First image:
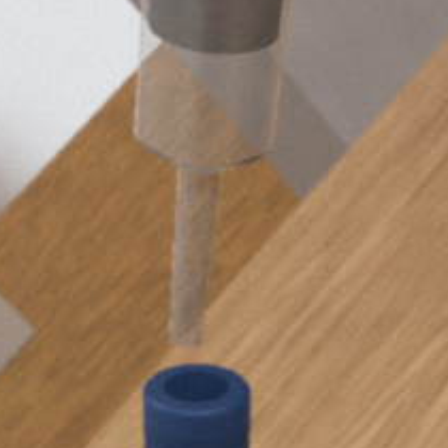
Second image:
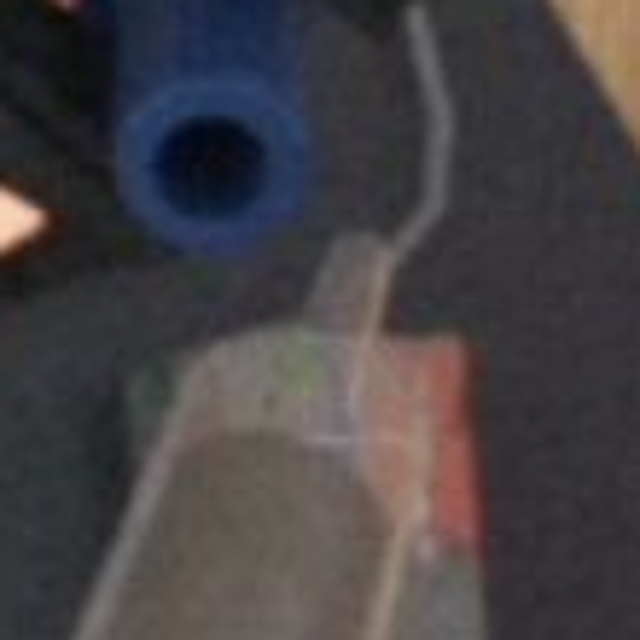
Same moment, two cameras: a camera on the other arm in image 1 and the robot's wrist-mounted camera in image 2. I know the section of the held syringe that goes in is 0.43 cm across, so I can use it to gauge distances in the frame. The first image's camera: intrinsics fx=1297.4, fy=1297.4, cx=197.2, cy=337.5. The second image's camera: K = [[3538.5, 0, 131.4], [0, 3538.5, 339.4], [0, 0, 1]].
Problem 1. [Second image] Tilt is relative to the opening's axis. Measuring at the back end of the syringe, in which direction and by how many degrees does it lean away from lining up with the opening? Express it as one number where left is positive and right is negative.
+11°
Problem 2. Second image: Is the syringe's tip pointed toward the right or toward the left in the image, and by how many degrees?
Toward the right, 11°
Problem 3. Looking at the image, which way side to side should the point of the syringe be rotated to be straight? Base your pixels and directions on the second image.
Left
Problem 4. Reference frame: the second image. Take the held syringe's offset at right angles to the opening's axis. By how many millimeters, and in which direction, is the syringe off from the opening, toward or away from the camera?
6 mm away from the camera
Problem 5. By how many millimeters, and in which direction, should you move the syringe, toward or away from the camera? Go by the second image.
6 mm toward the camera
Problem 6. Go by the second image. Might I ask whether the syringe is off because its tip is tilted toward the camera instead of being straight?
No
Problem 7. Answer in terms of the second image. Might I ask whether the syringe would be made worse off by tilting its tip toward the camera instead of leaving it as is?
No
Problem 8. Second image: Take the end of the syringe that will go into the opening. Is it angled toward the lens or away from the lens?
Away from the lens
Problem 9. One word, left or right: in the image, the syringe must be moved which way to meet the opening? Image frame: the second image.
left
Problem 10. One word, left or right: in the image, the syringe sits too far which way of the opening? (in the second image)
right
